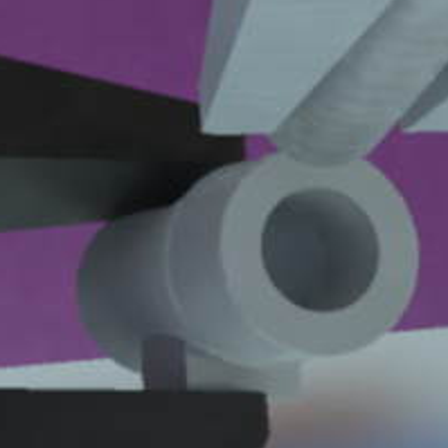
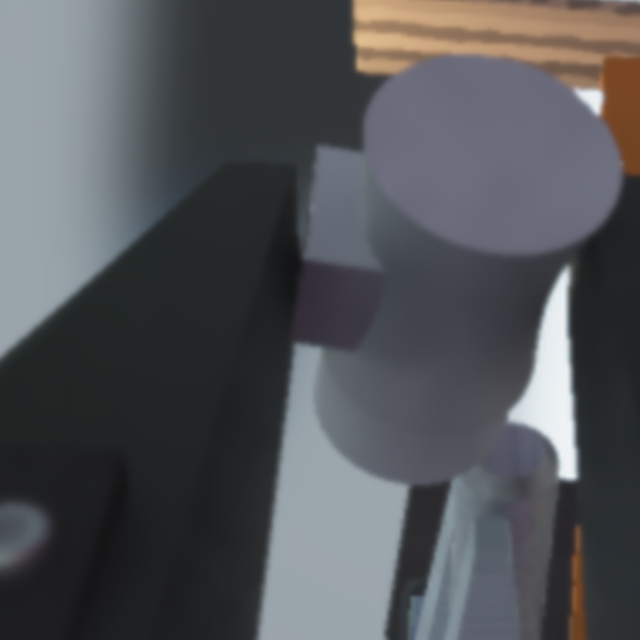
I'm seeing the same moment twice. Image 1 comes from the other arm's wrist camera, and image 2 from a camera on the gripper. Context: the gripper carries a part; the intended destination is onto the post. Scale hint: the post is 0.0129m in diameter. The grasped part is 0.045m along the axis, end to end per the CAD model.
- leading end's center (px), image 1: (320, 249)
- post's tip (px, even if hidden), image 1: (316, 116)
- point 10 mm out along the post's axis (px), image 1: (289, 153)
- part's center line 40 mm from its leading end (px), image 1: (174, 287)
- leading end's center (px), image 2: (409, 399)
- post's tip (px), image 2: (508, 449)
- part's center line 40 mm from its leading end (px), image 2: (481, 184)
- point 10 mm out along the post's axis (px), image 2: (513, 392)
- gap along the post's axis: 7.0 mm
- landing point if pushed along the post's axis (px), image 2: (408, 438)
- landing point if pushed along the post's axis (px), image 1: (341, 227)

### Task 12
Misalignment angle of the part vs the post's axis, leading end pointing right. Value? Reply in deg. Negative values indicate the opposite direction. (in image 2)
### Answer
-11

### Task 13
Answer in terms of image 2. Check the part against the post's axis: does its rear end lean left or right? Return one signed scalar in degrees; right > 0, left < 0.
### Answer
11

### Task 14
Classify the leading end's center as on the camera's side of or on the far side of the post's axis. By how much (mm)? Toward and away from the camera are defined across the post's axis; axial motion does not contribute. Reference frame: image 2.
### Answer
far side, 1.0 mm

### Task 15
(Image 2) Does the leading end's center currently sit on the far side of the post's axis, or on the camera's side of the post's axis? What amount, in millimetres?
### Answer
far side, 1.0 mm

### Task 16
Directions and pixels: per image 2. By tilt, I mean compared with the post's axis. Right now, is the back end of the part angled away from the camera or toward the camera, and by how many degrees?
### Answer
Toward the camera, 11 degrees

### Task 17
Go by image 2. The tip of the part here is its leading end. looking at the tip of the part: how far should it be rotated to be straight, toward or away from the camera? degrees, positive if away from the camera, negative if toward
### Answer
-11°

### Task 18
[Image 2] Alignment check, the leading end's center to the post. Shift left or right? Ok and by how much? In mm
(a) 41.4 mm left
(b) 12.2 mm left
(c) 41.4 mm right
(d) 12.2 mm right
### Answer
d

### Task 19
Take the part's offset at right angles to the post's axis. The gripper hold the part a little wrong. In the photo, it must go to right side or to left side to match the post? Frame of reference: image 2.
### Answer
Right side

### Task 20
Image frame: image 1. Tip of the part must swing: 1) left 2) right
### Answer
1

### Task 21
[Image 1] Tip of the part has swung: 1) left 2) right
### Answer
2
